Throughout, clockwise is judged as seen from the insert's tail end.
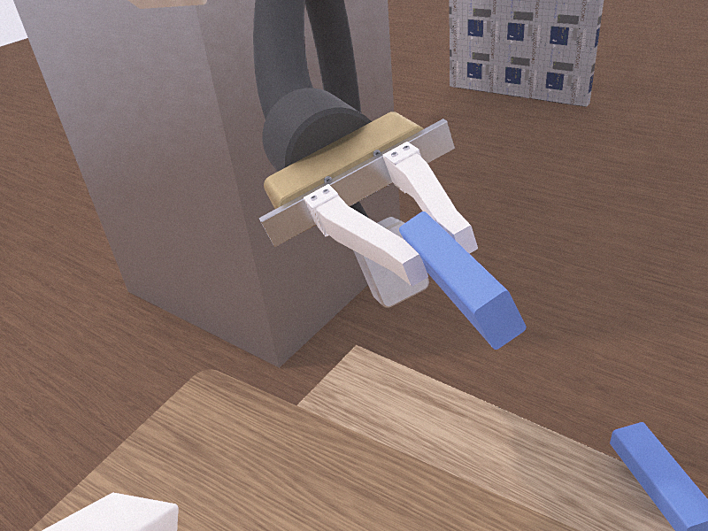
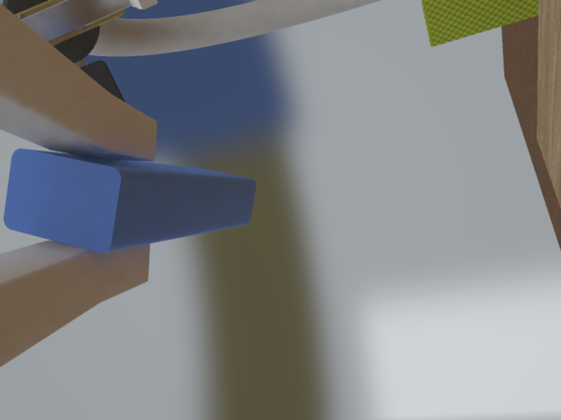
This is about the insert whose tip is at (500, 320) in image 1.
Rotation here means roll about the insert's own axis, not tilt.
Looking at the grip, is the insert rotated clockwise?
yes
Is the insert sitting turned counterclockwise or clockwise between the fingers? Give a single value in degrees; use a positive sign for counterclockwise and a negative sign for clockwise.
-8
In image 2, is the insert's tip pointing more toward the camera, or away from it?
away
